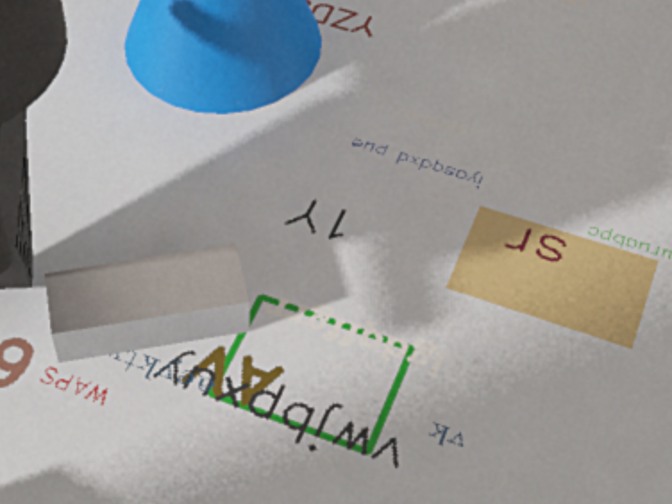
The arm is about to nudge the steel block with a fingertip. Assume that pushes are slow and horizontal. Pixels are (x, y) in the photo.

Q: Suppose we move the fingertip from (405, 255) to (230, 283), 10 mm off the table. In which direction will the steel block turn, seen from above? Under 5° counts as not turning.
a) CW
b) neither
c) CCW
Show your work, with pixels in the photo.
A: In the photo, it goes mostly left.
The center of mass is at (147, 302). Projected to the push's height, it's at (146, 296).
The push's line passes through the center of mass.
Pushing left, through the center of mass, slides it with almost no turn.
Answer: b
